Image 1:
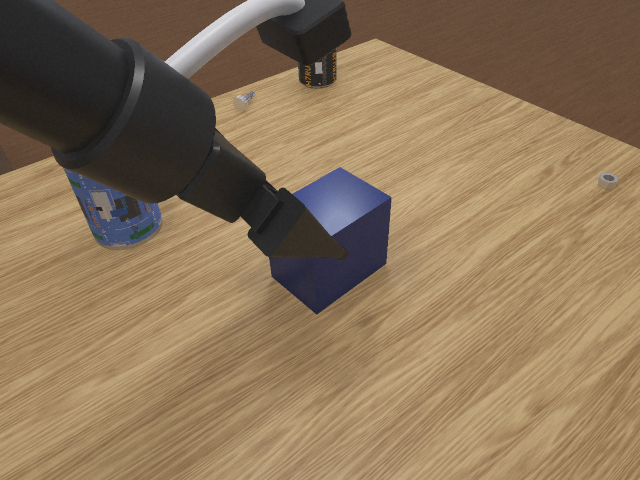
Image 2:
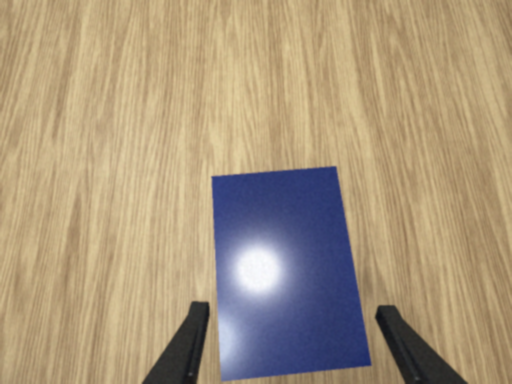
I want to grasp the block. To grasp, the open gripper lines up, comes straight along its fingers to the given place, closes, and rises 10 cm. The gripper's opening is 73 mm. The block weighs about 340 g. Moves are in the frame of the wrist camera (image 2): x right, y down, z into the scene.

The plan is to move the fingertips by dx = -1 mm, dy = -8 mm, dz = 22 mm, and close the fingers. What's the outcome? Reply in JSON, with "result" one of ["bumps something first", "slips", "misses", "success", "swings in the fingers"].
{"result": "success"}
